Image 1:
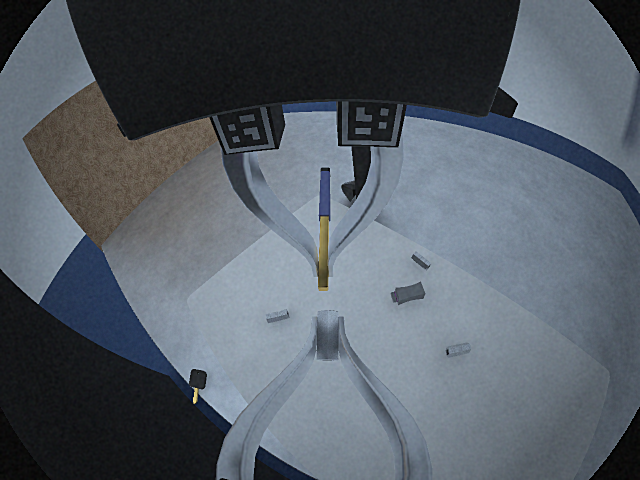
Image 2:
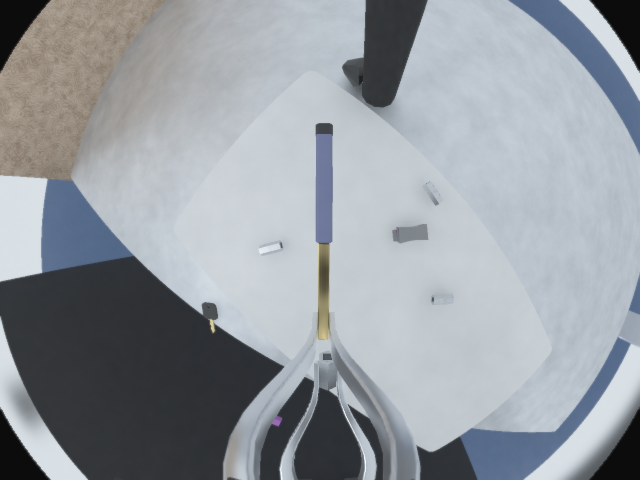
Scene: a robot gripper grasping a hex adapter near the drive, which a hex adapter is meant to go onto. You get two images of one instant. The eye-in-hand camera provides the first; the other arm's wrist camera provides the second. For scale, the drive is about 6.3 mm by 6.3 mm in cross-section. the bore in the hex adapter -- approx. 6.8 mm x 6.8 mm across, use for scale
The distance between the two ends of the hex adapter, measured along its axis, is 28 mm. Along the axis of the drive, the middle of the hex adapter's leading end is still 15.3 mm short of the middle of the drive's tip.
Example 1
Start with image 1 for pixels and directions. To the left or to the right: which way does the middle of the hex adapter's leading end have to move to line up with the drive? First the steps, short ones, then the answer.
Leading end at (327, 312), drive at (323, 289)
Gap along the axis ≈ 15.3 mm
Pushed straight on, it lands at (328, 289)
Its miss has a component of 5.0 px to the right
Scale that way ≈ 1.62 px/mm
Offset = 5.0 / 1.62 = 3.1 mm
Answer: Left
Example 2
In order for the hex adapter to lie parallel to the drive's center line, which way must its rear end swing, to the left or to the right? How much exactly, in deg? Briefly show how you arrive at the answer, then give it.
Leading end at (327, 312)
20 mm back along its center line: (327, 346)
If it were straight, that would be at (327, 345)
The difference has a component of 0.3 px to the right
At about 1.8 px/mm, that's 0.3 / 1.8 = 0.2 mm
Its rear end leans asin(0.2 / 20) = 1° that way, so its leading end points to the left
Answer: 1° left
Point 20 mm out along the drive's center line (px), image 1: (322, 319)
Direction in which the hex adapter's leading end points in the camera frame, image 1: [0.02, -0.84, 0.55]
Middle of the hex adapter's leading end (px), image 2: (328, 356)
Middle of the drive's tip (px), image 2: (323, 337)
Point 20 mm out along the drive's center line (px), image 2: (323, 362)
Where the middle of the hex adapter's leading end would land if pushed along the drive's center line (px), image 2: (328, 337)
